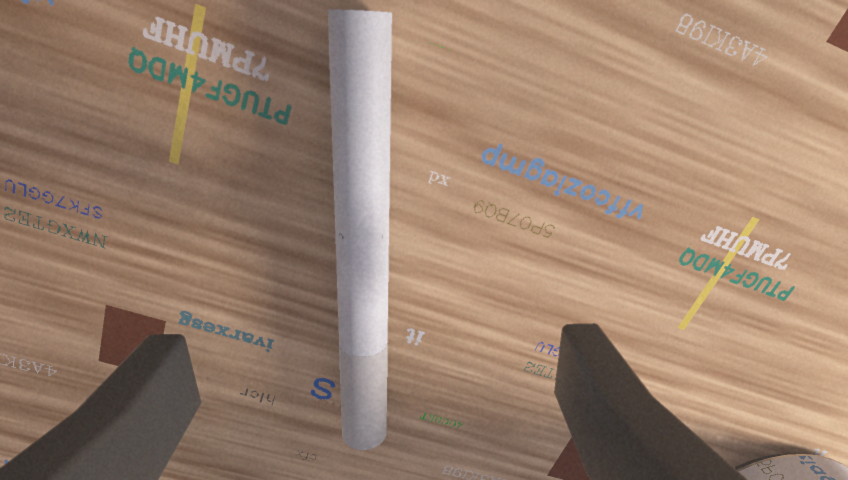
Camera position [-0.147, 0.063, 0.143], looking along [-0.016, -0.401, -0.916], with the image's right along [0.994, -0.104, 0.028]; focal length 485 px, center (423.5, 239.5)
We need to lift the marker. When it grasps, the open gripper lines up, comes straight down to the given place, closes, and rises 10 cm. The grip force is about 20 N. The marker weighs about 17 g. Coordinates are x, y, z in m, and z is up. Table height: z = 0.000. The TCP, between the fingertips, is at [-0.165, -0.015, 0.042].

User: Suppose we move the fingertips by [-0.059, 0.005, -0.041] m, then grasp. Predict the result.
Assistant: A finger hits the marker on the way in.

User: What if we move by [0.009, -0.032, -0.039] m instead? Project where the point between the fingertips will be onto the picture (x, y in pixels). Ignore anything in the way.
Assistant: [420, 365]

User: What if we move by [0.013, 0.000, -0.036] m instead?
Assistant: [424, 290]

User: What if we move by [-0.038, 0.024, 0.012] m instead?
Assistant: [181, 331]

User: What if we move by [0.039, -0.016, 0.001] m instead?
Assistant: [531, 401]
